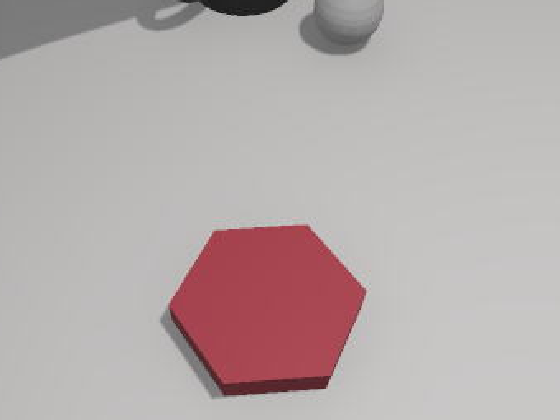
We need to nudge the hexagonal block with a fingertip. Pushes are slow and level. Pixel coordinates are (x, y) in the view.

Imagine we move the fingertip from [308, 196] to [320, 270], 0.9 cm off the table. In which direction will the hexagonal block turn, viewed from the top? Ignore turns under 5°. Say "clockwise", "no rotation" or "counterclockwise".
clockwise
